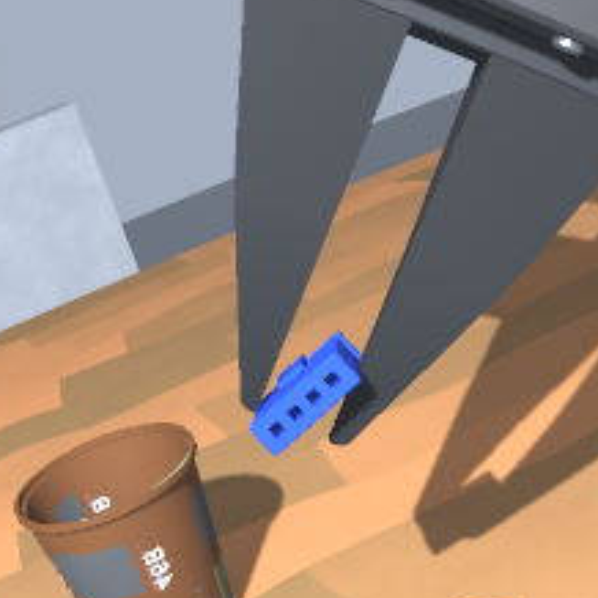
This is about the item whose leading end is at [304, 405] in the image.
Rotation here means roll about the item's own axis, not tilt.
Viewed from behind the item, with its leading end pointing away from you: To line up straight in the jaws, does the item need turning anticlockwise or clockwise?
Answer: Clockwise

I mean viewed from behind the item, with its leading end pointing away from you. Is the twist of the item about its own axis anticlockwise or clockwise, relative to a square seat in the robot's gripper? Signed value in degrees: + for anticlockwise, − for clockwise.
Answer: 25
